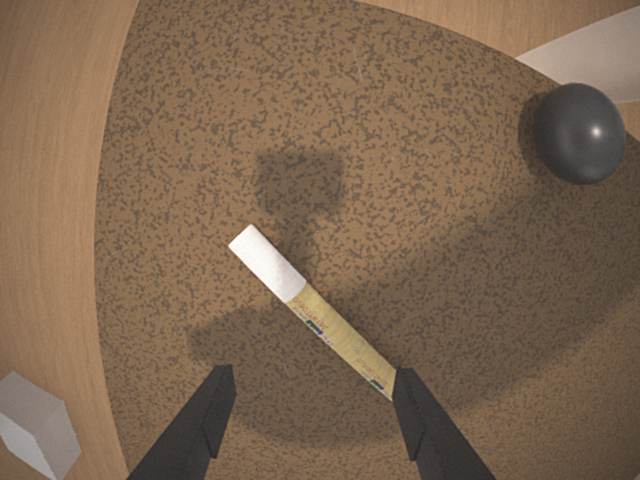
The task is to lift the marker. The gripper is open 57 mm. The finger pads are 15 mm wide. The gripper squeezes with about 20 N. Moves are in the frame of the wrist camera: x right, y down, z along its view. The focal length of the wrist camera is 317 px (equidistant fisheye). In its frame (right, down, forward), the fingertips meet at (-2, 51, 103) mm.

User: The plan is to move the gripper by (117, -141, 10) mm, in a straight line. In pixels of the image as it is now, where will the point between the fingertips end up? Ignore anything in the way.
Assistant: (546, 61)

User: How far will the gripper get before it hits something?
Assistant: About 130 mm

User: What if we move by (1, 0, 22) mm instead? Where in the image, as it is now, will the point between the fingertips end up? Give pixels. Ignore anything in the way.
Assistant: (316, 361)

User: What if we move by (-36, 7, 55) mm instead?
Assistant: (249, 348)

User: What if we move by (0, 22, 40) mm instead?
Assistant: (315, 388)
